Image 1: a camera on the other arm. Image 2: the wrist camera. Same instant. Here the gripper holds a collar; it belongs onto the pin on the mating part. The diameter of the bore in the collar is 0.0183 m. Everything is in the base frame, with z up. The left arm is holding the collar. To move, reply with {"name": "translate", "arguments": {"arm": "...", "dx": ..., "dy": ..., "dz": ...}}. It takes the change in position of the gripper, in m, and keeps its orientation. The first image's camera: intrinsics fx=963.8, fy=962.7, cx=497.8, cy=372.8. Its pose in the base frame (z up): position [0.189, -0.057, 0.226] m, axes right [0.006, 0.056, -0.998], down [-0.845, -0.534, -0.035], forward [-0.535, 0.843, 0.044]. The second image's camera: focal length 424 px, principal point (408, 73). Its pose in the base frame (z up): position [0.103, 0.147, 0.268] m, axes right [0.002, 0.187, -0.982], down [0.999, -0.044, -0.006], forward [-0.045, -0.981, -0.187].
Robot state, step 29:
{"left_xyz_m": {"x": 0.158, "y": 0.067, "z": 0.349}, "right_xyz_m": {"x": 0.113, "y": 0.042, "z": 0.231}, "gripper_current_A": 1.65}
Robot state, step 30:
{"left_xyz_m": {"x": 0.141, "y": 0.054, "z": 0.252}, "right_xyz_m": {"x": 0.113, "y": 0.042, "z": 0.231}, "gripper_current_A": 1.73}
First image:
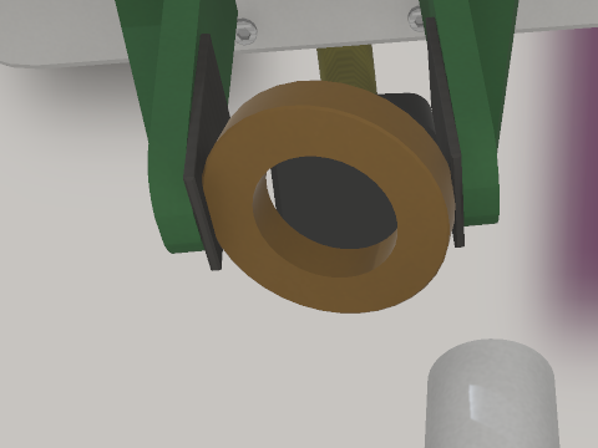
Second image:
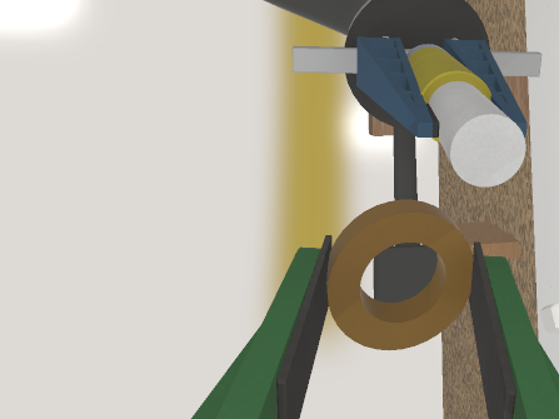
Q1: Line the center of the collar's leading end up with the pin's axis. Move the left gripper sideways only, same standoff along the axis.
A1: {"name": "translate", "arguments": {"arm": "left", "dx": -0.023, "dy": 0.007, "dz": -0.020}}
